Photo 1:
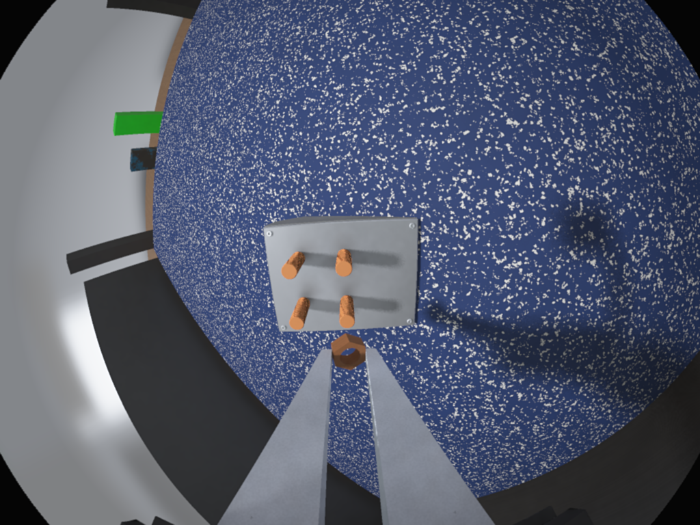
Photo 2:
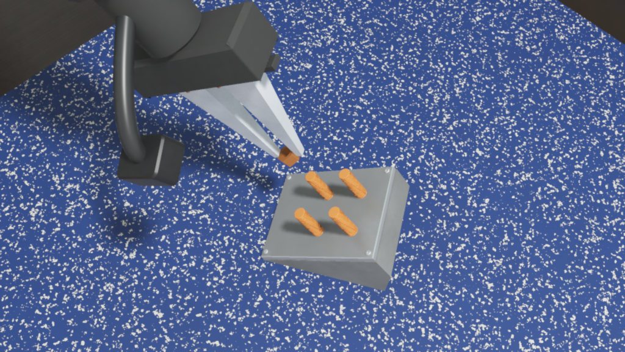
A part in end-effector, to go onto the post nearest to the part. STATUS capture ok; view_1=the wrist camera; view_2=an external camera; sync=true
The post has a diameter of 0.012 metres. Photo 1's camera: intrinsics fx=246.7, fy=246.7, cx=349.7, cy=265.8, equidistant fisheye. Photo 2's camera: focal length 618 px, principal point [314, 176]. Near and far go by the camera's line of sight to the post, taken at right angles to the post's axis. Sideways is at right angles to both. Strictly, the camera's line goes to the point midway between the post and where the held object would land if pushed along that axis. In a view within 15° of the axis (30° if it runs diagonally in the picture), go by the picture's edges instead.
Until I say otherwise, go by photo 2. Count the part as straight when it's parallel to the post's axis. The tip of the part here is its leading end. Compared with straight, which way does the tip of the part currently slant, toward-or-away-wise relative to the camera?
Toward the camera
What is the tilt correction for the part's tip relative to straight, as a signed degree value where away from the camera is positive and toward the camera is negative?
+10°
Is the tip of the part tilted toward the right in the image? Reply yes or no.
yes
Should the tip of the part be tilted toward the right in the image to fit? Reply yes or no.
no
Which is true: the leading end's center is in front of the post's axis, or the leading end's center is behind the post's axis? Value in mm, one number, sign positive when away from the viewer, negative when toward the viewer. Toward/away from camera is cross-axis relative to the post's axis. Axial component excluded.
-0.6
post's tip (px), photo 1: [347, 321]
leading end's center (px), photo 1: [346, 347]
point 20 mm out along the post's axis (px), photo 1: [347, 336]
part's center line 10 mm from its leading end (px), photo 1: [350, 356]
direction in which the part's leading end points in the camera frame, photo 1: [-0.24, -0.28, 0.93]
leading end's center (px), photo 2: [293, 157]
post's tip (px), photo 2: [310, 175]
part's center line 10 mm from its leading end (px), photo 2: [286, 152]
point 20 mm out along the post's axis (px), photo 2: [299, 165]
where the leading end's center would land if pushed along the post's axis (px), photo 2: [310, 175]
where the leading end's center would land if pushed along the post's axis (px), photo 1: [346, 321]
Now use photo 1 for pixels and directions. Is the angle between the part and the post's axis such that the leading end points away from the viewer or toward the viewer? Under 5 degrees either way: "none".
none
